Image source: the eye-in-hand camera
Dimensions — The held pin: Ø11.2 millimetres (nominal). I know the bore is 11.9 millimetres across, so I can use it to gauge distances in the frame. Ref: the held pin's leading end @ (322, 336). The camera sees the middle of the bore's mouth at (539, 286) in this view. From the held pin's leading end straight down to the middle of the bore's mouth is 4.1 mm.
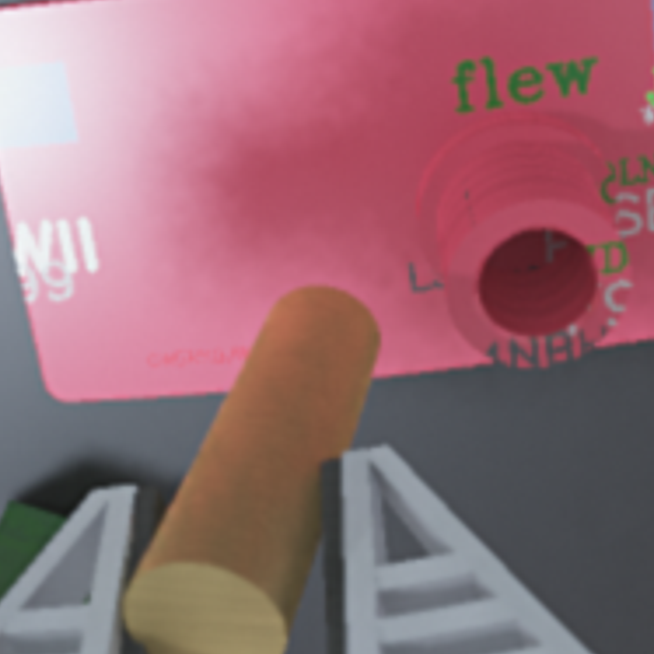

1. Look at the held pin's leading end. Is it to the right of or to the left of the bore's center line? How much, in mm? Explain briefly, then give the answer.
Tip at (322, 336), bore at (539, 286)
Gap along the axis ≈ 4.1 mm
Pushed straight in, it lands at (323, 317)
Its miss has a component of 217.8 px left
Scale that way ≈ 10.31 px/mm
Offset = 217.8 / 10.31 = 21.1 mm
Final answer: left, 21.1 mm
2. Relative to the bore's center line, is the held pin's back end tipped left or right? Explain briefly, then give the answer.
Tip at (322, 336)
30 mm back along its center line: (247, 521)
If it were straight, that would be at (308, 516)
The difference has a component of 61.6 px left
At about 13.42 px/mm, that's 61.6 / 13.42 = 4.6 mm
Its back end leans asin(4.6 / 30) = 9° that way, so its tip points right
Final answer: left
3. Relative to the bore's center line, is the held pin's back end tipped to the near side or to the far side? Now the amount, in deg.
far side, 1°
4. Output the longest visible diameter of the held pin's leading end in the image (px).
118 px
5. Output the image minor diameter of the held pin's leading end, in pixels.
99 px
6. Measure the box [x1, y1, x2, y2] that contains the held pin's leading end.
[264, 285, 380, 386]
